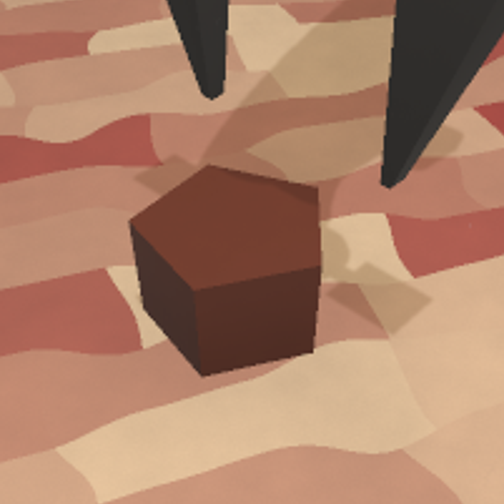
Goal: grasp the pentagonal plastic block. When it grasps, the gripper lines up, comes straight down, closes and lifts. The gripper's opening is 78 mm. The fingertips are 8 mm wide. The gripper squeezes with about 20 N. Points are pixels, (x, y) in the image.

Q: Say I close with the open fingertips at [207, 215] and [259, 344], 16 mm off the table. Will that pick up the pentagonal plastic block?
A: Yes
